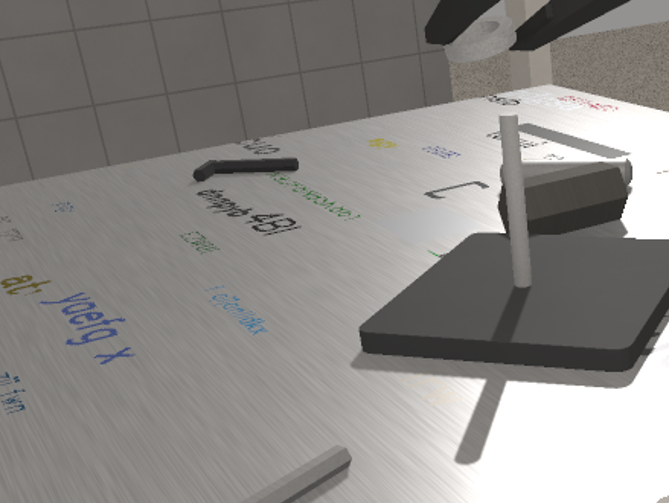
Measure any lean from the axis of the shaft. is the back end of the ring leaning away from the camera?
no
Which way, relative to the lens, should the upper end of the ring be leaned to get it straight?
Away from the lens
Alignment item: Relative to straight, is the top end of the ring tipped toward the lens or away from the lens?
The top end is tipped 10° toward the lens.
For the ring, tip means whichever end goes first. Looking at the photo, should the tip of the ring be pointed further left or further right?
It should be pointed further left.
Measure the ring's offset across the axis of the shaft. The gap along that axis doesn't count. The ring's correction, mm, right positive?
6.2 mm
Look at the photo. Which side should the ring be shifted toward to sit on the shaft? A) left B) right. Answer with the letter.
B
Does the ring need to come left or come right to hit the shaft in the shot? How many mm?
Right, 6.2 mm
